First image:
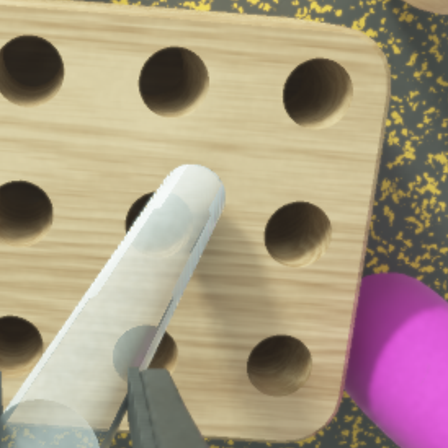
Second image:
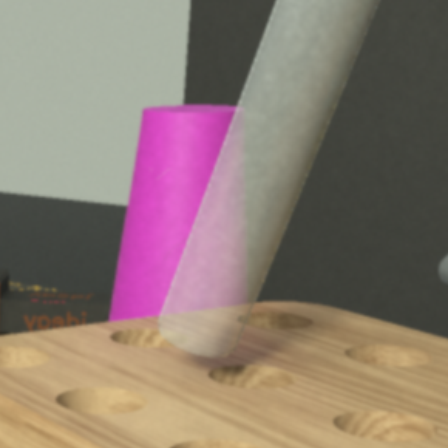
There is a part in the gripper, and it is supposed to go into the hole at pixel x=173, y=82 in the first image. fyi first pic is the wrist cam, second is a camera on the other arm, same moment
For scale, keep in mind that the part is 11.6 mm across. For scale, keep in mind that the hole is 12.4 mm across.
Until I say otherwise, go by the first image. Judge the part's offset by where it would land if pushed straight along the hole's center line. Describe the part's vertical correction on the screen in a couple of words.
Move it up
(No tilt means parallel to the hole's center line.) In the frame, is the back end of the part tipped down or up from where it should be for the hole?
down
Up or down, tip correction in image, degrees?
Down 7°
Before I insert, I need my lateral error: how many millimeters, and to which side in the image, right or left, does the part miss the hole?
4 mm, right
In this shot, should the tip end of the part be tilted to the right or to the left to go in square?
It should be tilted to the left.
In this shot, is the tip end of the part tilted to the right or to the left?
It's tilted to the right.
